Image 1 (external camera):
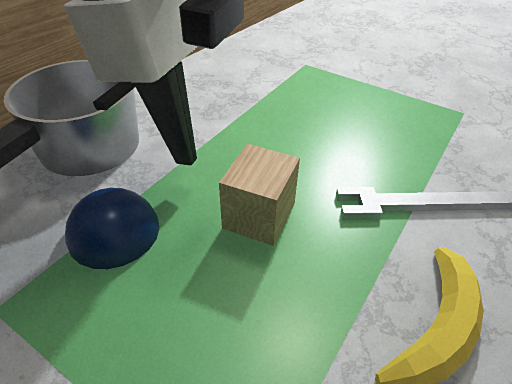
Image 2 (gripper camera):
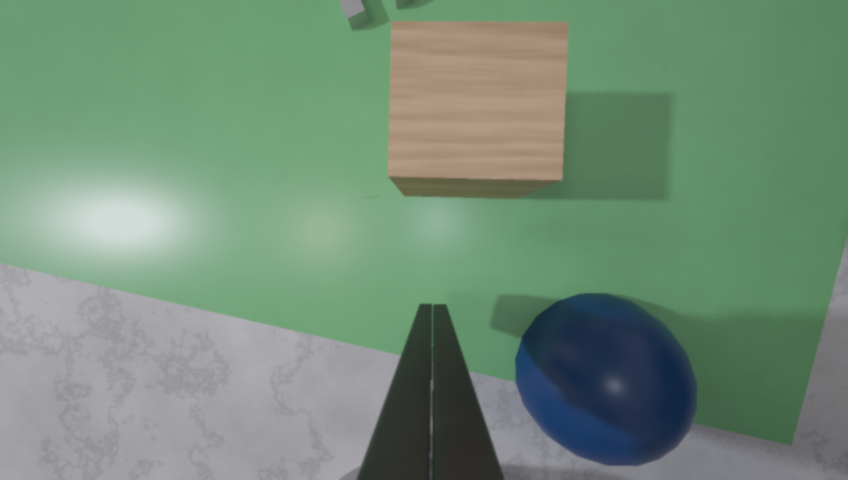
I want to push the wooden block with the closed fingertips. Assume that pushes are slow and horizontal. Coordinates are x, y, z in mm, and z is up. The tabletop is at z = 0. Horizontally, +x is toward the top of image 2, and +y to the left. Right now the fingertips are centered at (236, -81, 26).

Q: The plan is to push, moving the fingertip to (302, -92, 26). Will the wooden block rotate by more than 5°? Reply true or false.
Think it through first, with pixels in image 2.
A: The push goes from (432, 321) to (461, 151).
In image 2, it goes mostly up.
The center of mass is at (467, 129).
The push's line passes through the center of mass.
Pushing up, through the center of mass, slides it with almost no turn.
Answer: false

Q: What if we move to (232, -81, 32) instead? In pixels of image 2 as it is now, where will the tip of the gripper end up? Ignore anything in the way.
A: (432, 338)

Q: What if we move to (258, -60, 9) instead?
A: (385, 261)

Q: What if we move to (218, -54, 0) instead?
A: (374, 341)
